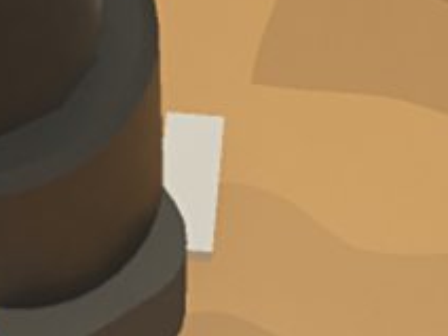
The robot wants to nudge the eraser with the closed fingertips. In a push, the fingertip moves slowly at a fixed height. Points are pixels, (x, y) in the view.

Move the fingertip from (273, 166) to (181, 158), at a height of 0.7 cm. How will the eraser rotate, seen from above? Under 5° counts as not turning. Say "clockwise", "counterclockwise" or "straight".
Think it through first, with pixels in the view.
In the view, it goes mostly left.
The center of mass is at (188, 186).
The push's line passes above the center of mass.
Pushing left, above the center of mass, turns it counterclockwise.
Answer: counterclockwise
